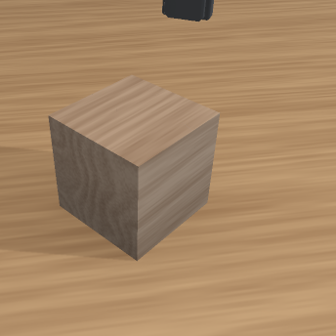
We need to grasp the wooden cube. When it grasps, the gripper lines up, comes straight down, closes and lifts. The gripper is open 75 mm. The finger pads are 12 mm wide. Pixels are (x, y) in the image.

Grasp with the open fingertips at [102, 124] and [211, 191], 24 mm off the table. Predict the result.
It's held firmly, and lifts cleanly.
